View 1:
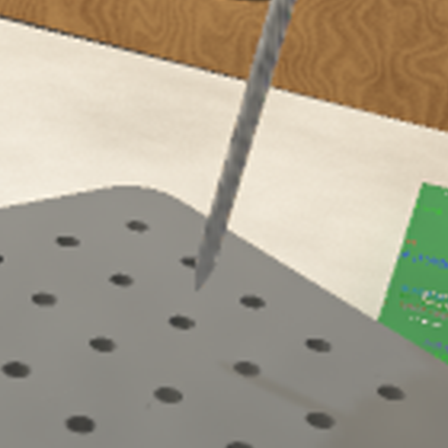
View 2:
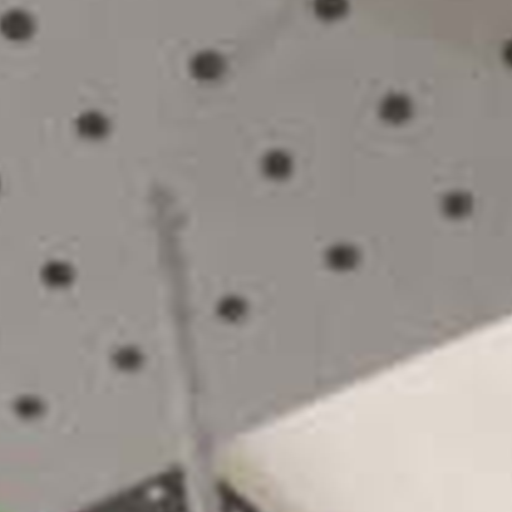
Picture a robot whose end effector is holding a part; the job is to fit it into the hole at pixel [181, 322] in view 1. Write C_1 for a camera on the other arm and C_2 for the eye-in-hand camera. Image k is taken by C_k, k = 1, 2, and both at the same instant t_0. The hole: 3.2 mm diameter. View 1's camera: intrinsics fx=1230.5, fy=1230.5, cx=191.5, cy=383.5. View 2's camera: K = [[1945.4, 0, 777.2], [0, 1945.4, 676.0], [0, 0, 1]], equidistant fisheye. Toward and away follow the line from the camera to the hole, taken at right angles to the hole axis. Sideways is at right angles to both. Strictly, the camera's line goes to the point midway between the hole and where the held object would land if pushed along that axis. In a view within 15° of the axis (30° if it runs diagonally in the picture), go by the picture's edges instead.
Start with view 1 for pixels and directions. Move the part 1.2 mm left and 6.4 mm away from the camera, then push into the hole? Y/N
No. Tilt the part's rear end 6° left and 7° away from the camera, pivoting on its leading end. Then make that move, and push it straight in.
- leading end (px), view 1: (197, 290)
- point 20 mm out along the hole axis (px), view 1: (206, 169)
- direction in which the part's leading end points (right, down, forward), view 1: [-0.23, 0.75, 0.62]
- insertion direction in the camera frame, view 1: [-0.14, 0.84, 0.52]
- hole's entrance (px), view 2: (92, 126)
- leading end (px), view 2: (158, 180)
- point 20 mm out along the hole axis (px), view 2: (66, 264)
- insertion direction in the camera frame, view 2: [-0.16, -0.76, 0.63]
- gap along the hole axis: 7.9 mm
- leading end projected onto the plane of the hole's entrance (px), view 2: (165, 129)
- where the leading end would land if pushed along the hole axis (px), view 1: (187, 349)
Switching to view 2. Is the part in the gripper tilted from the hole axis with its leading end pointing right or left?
left
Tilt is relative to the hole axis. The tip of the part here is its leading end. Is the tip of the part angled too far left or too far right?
Too far left
